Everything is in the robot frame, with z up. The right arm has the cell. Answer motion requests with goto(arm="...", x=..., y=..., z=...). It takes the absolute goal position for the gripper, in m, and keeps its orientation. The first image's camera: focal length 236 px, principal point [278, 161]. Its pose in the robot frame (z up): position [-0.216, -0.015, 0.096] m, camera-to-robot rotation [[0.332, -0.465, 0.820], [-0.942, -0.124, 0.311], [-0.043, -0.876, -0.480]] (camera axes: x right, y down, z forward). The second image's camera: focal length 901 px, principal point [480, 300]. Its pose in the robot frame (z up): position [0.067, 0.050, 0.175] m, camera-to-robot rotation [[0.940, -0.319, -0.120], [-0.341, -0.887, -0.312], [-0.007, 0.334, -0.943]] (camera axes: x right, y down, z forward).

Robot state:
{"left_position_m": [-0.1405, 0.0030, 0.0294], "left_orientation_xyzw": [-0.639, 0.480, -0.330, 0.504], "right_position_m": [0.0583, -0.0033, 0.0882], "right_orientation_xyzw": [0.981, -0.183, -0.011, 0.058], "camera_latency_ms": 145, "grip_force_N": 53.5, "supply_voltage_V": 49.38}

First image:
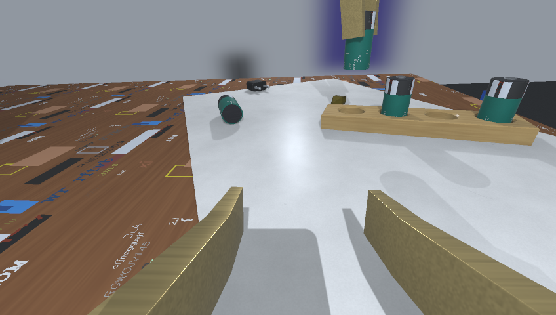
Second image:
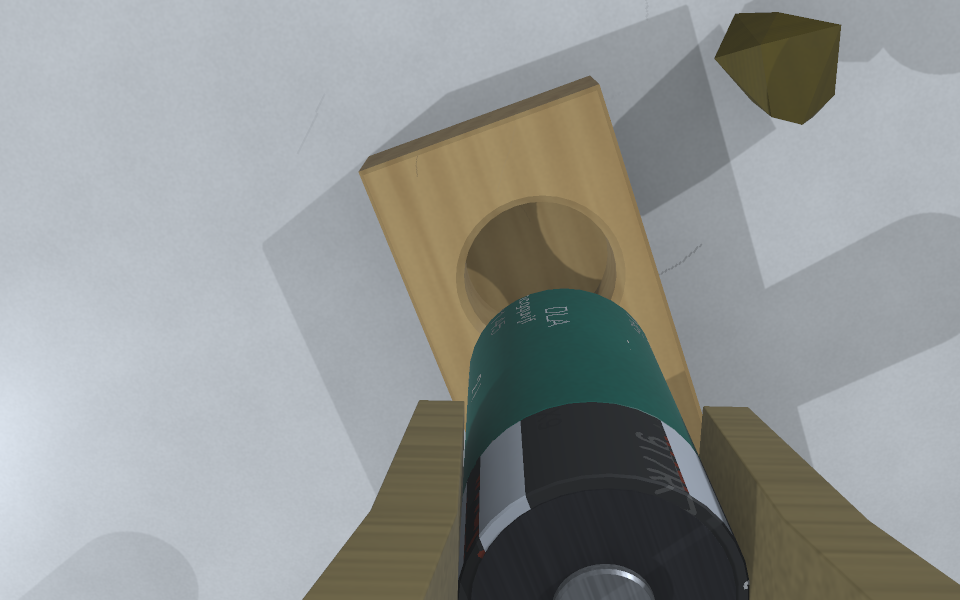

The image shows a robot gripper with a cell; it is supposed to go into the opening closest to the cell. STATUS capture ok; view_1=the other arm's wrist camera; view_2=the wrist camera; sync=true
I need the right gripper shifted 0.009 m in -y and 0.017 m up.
goto(arm="right", x=0.0583, y=-0.0123, z=0.1052)
